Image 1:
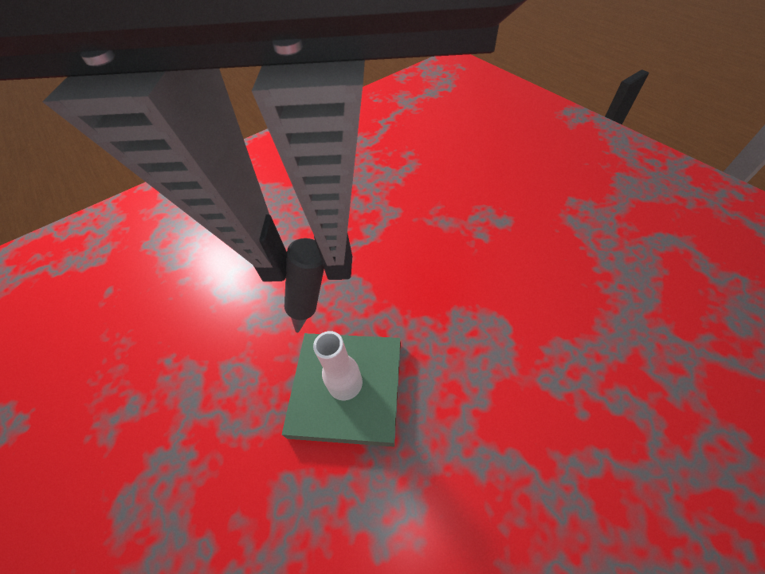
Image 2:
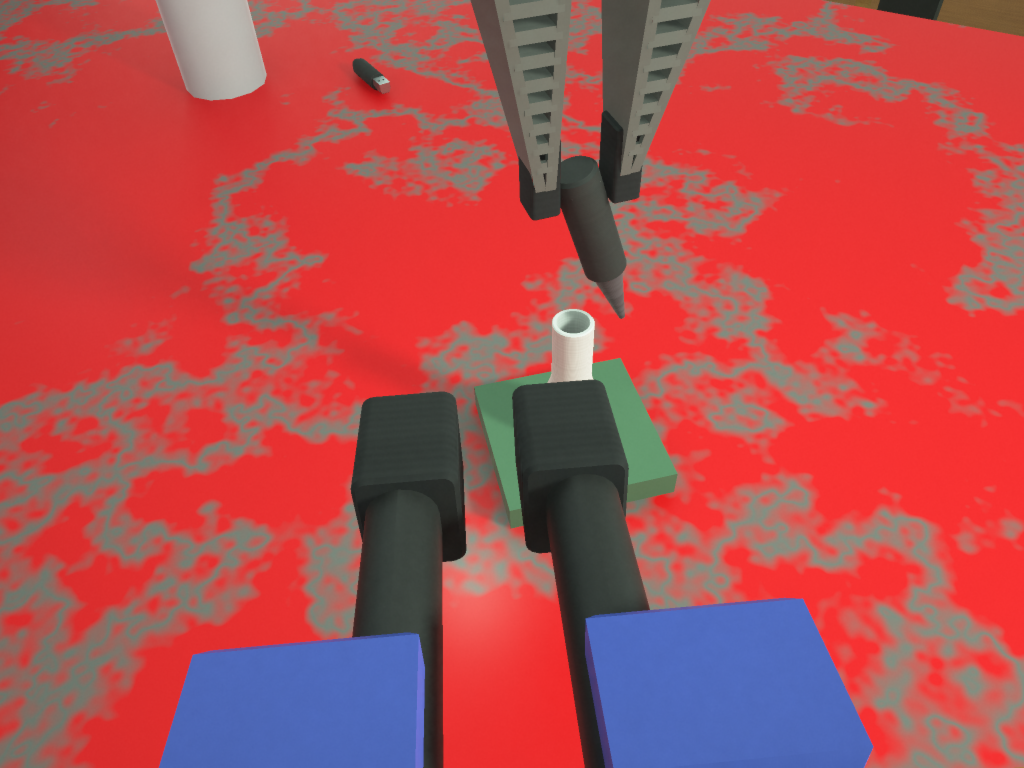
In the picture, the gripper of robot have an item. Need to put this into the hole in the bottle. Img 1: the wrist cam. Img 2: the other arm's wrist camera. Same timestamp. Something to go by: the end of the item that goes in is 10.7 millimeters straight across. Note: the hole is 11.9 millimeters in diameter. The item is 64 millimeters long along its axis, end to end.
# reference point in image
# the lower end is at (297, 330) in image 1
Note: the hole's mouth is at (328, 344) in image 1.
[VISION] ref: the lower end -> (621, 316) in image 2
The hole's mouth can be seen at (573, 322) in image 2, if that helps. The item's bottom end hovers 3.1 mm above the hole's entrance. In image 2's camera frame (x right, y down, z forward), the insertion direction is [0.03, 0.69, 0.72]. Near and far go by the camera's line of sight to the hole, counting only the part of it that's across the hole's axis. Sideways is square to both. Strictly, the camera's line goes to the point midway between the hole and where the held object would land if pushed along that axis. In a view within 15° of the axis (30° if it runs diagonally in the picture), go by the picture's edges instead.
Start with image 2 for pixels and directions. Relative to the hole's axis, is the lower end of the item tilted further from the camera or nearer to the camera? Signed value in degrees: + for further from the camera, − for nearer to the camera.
+8
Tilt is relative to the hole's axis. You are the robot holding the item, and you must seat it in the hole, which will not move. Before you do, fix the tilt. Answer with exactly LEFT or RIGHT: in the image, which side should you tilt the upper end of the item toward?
RIGHT
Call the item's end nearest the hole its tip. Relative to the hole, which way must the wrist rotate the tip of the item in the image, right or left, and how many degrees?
Left, 16 degrees
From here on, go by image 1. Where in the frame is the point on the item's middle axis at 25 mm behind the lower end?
(300, 305)
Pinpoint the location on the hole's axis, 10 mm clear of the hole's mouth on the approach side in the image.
(324, 335)
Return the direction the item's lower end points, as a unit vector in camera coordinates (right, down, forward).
[-0.26, 0.54, 0.80]
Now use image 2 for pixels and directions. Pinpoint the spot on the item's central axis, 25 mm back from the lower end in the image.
(605, 265)
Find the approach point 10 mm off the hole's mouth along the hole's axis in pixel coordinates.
(573, 300)
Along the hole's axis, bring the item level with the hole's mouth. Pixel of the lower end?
(621, 323)
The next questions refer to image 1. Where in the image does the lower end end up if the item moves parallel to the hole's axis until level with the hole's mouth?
(299, 333)
